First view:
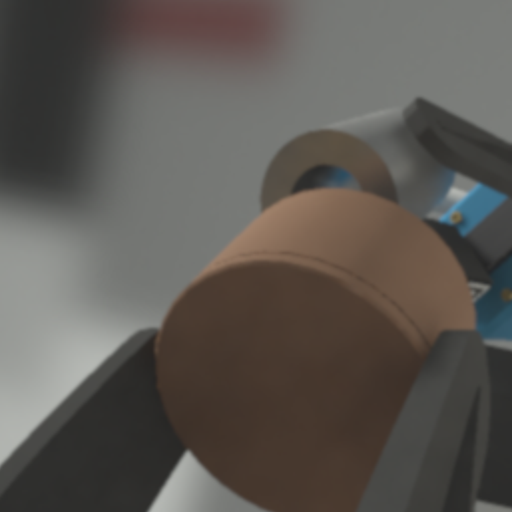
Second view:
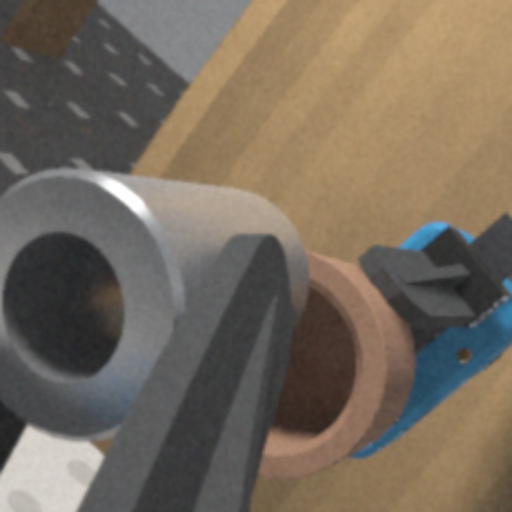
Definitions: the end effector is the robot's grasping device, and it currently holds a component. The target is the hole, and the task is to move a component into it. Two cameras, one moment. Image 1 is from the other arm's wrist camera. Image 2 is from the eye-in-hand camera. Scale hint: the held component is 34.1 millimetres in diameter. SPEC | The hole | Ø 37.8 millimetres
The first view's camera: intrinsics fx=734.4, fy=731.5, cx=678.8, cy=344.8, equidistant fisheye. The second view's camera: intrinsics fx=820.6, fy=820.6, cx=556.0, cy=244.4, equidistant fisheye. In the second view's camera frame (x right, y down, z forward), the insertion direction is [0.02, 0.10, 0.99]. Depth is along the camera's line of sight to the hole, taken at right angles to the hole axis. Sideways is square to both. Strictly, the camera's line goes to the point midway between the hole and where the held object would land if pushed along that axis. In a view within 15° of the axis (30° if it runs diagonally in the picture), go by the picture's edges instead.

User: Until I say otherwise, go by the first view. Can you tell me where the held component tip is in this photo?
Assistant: [326, 205]
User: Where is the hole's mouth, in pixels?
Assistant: [347, 314]
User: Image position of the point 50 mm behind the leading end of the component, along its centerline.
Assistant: [390, 170]
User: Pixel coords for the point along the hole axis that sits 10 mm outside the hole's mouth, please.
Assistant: [361, 291]
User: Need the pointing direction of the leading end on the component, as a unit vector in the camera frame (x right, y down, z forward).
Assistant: [0.08, 0.38, -0.92]
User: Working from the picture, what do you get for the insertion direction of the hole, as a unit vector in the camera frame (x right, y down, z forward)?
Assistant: [0.09, 0.51, -0.85]
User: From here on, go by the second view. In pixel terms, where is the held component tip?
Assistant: [226, 276]
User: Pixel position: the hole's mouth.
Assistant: [273, 363]
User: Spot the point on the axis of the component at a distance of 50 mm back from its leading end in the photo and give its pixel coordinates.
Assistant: [107, 298]
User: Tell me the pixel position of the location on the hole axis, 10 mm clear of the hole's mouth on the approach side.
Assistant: [257, 364]
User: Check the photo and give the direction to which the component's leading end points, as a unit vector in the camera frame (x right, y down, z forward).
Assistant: [-0.06, -0.02, 1.00]
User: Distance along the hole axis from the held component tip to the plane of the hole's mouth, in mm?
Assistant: 25.6 mm
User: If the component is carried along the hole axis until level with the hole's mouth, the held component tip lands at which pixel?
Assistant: [272, 283]
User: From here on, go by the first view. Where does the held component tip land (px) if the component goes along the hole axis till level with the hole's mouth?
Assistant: [284, 251]
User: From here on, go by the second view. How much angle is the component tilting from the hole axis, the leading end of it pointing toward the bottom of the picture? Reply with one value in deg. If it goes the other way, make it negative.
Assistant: -7
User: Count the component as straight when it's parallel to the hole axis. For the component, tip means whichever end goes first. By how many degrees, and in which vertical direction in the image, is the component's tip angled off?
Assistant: 7° up
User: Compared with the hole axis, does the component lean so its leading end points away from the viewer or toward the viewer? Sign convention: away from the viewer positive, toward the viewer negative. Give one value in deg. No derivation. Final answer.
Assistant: 5
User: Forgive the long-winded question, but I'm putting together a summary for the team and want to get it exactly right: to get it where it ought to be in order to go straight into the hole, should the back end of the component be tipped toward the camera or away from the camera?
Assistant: Away
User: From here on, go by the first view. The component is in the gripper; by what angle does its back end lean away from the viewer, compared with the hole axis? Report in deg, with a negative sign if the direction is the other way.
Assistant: 5
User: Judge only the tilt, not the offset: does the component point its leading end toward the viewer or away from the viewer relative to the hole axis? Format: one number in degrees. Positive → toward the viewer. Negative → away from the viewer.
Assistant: 5
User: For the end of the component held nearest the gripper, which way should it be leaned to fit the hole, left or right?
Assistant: left
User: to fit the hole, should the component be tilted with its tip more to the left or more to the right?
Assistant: right
